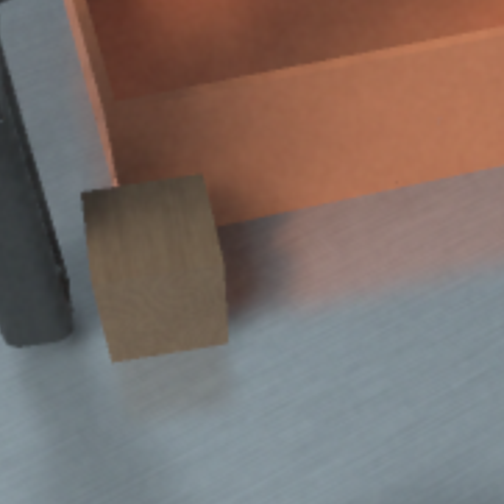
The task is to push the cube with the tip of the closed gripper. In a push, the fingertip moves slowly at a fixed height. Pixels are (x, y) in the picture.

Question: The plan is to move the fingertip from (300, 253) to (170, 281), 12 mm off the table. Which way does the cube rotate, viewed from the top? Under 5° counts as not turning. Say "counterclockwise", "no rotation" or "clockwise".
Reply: no rotation
